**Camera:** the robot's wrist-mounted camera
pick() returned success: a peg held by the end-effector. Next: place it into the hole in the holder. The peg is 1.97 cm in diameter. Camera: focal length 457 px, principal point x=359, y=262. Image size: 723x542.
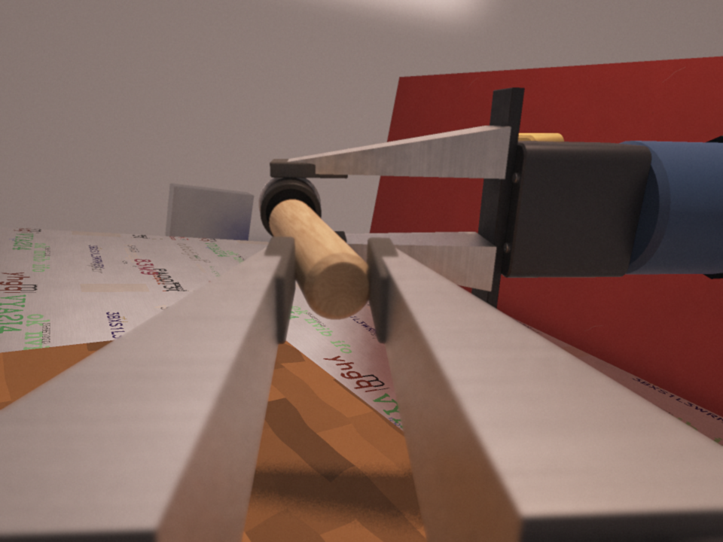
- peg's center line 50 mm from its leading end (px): x=314, y=252
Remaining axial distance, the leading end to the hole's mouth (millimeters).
Hard to tell when looking along the axis: about 0 to 11 mm. A side view would settle it.
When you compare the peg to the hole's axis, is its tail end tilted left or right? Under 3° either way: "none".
right
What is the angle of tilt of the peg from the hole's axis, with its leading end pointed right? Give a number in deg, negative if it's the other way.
-7.5
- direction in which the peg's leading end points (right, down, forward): [-0.29, -0.30, 0.91]
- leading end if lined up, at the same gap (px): x=291, y=215
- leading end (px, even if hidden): x=291, y=221
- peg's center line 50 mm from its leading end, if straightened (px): x=295, y=252
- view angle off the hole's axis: 11.6°
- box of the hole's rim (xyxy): [265, 188, 315, 237]
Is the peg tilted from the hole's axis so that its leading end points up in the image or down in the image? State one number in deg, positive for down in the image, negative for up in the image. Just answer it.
-0.4
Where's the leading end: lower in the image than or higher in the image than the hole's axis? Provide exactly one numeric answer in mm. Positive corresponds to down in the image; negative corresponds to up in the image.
2.6
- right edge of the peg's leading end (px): x=308, y=219
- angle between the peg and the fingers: 13.3°
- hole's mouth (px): x=291, y=213
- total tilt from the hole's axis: 7.6°
